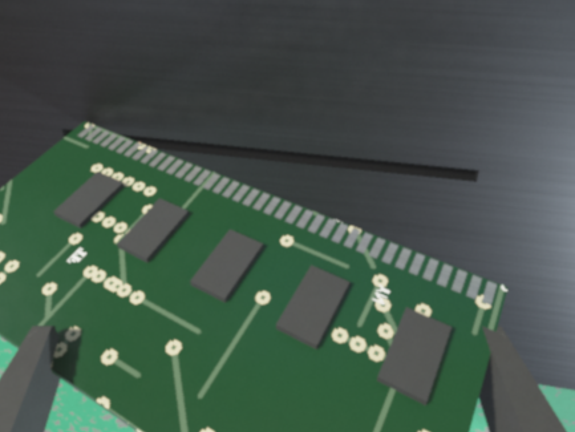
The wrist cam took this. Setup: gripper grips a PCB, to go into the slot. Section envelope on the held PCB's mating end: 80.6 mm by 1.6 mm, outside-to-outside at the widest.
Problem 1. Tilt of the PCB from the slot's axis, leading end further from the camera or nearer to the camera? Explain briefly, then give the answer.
If it were straight, the PCB would be seen about 40° from end-on
It's seen about 56° from end-on
Its tail end leans 56 - 40 = 16° further from the camera, so its leading end points nearer to the camera
=> Nearer

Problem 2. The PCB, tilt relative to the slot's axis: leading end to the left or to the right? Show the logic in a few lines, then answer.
Leading end at (256, 191)
30 mm back along its center line: (140, 342)
If it were straight, that would be at (205, 343)
The difference has a component of 63.6 px to the left
At about 7.83 px/mm, that's 63.6 / 7.83 = 8.1 mm
Its tail end leans asin(8.1 / 30) = 16° that way, so its leading end points to the right
=> Right

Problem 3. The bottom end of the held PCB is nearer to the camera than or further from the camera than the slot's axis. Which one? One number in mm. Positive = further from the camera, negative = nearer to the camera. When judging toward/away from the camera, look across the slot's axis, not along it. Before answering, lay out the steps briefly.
Leading end at (256, 191), slot at (256, 153)
Gap along the axis ≈ 13.6 mm
Pushed straight in, it lands at (271, 146)
Its miss has a component of 11.5 px nearer to the camera
Scale that way ≈ 4.25 px/mm
Offset = 11.5 / 4.25 = 2.7 mm
=> -2.7

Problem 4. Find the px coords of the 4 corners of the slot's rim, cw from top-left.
(65, 129), (473, 169), (471, 181), (68, 139)

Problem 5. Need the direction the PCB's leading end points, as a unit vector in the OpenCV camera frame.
[0.50, -0.54, 0.67]
